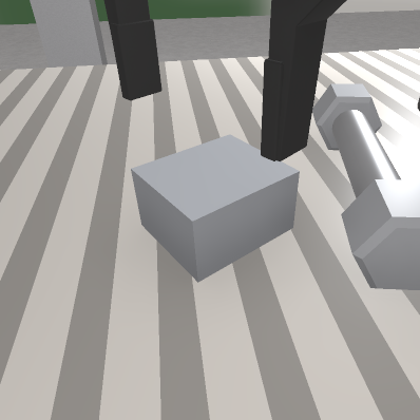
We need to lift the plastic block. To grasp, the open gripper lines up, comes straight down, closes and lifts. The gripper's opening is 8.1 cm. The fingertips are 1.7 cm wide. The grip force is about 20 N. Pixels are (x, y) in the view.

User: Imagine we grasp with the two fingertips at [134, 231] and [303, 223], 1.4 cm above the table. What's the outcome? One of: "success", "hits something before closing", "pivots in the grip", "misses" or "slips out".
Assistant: slips out
